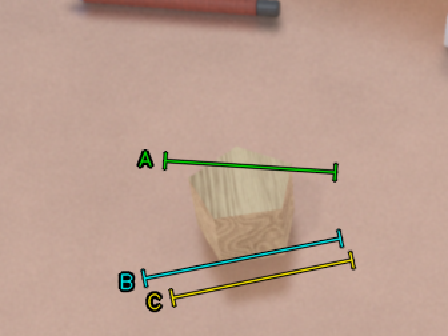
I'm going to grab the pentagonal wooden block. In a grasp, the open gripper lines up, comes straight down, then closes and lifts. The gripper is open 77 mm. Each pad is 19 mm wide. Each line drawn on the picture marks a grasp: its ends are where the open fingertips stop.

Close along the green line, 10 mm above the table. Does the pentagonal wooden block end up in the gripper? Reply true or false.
false
